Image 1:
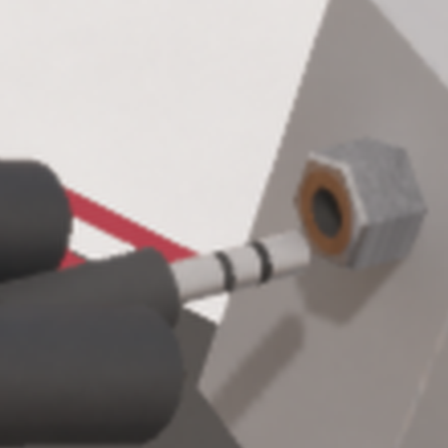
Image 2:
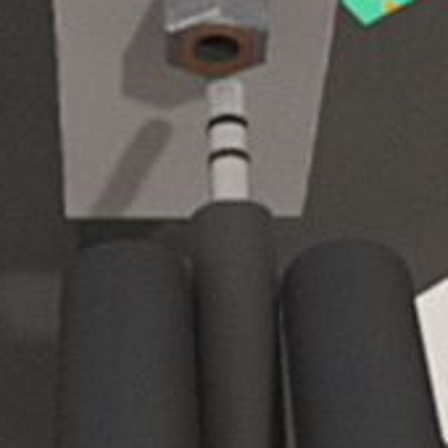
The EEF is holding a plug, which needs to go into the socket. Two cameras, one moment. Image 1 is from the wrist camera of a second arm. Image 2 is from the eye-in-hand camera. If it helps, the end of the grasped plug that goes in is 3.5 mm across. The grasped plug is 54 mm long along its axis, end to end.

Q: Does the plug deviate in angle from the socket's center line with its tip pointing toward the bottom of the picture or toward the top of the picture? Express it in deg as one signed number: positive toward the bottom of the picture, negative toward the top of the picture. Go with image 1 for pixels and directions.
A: 0

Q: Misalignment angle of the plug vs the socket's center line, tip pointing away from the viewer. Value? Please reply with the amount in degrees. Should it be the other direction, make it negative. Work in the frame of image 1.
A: 0

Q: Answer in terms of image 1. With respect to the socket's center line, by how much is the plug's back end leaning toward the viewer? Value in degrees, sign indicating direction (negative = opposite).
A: 0

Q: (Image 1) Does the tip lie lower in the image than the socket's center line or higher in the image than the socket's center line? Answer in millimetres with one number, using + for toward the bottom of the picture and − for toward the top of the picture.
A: 3

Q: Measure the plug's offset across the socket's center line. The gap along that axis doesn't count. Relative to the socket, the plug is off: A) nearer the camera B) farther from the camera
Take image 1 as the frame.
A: B

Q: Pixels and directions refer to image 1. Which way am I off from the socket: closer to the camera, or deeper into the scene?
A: Deeper into the scene.
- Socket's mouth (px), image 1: (326, 212)
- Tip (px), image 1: (303, 250)
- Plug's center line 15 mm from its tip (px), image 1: (145, 292)
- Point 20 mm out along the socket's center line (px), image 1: (114, 267)
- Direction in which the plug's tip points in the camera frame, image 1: [0.92, -0.24, 0.30]
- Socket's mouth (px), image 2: (216, 48)
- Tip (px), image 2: (225, 86)
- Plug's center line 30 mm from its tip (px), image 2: (239, 394)
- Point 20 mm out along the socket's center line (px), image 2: (224, 244)
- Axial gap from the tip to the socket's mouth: 2 mm
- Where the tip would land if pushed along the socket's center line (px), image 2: (224, 68)
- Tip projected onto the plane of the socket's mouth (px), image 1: (323, 245)
